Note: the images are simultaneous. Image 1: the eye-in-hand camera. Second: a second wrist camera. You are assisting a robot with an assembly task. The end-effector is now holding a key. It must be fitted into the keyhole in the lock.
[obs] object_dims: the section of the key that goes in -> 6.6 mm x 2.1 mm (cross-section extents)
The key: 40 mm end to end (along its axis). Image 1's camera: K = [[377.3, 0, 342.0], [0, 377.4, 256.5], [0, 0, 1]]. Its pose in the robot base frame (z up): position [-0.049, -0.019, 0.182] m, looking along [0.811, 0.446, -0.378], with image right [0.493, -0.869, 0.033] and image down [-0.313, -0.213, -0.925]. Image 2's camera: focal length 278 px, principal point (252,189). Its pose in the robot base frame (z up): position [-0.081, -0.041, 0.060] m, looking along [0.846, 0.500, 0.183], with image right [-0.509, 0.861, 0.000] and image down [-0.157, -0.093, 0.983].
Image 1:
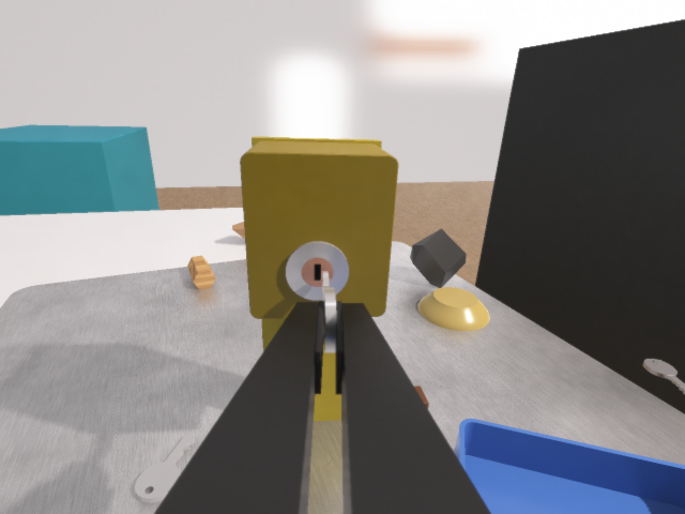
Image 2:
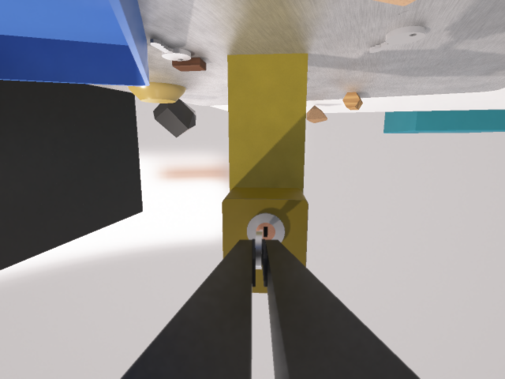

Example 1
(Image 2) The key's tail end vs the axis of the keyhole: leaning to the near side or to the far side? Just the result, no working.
Near side
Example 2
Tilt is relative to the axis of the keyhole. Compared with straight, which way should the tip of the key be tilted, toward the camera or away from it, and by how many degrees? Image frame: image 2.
Toward the camera, 2.3°
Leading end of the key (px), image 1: (324,275)
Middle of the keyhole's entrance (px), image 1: (317,272)
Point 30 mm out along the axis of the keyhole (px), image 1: (320,311)
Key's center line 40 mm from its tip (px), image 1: (330,338)
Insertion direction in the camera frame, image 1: [-0.09, -0.38, 0.92]
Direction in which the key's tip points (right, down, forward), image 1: [-0.09, -0.42, 0.91]
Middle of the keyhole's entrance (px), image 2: (265,231)
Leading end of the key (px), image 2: (261,233)
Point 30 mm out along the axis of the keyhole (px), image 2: (264,250)
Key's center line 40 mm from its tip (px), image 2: (258,256)
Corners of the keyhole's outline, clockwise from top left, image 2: (263,226), (267,226), (267,237), (263,237)
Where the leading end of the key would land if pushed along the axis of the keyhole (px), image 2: (261,231)
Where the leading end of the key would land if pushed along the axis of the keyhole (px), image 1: (324,272)
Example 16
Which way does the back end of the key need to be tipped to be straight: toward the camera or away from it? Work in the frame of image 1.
The back end needs to be tipped toward the camera.
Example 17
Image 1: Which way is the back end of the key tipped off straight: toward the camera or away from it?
The back end is tipped away from the camera.
